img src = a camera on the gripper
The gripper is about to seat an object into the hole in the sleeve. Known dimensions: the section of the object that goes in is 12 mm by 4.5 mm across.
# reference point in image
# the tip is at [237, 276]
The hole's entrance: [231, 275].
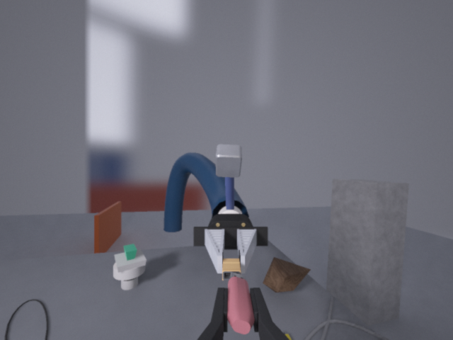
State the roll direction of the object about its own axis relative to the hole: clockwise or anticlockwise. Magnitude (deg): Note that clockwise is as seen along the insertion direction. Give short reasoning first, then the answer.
Across its tip, its midline runs from [230, 274] to [244, 278]
Matched to the hole, that would run from [230, 276] to [244, 276]
So it's rolled about 17° clockwise
Final answer: 17 deg clockwise

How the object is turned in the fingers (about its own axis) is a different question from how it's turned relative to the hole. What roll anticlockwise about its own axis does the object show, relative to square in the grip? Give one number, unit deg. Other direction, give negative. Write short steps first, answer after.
Across its tip, its midline runs from [230, 274] to [244, 278]
Square in the fingers, that would run from [230, 276] to [244, 276]
So it's rolled about 17° clockwise
Final answer: -17

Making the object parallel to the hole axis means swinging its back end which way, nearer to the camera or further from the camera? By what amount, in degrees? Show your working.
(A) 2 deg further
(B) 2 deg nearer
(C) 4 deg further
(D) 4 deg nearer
If it were straight, the object would be seen about 29° from end-on
It's seen about 25° from end-on
Its back end leans 29 - 25 = 4° nearer to the camera, so its tip points further from the camera
Final answer: C
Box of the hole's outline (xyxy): [223, 272, 239, 278]
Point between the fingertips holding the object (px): [238, 295]
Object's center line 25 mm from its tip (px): [238, 294]
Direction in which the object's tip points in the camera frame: [0.01, 0.06, 1.00]
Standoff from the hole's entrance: 1.4 mm
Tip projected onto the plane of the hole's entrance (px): [237, 275]
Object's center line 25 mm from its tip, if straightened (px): [239, 296]
